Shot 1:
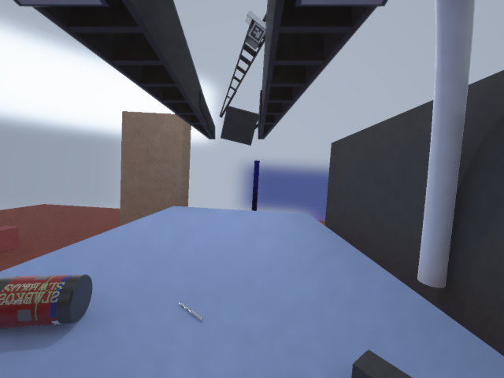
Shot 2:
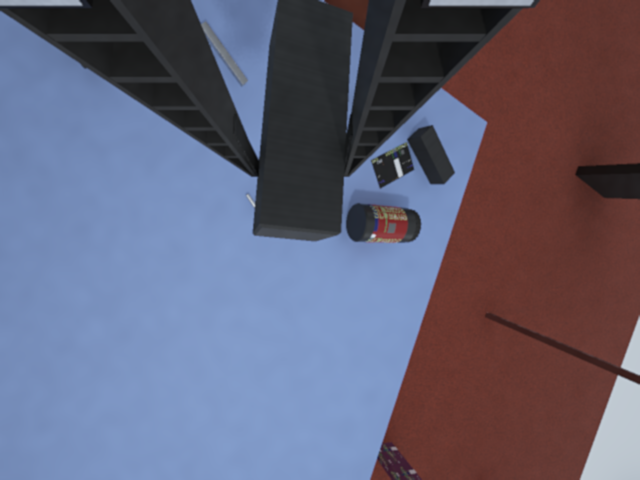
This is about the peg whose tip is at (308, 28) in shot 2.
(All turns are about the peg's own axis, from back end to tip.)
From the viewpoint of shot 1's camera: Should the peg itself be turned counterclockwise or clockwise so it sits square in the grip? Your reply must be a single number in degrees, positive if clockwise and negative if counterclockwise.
18
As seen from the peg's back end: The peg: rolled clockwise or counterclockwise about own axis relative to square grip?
clockwise
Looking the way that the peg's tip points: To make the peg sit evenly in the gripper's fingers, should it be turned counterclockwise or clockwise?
counterclockwise
